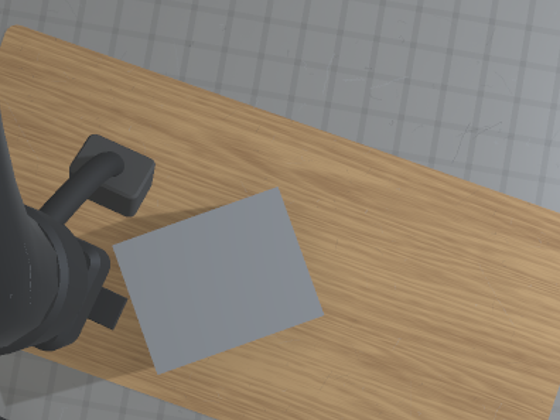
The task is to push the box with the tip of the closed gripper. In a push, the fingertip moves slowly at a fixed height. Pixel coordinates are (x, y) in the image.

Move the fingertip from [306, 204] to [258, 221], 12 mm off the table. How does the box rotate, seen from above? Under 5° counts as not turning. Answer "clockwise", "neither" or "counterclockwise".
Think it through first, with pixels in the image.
In the image, it goes mostly left.
The center of mass is at [218, 280].
The push's line passes above the center of mass.
Pushing left, above the center of mass, turns it counterclockwise.
Answer: counterclockwise
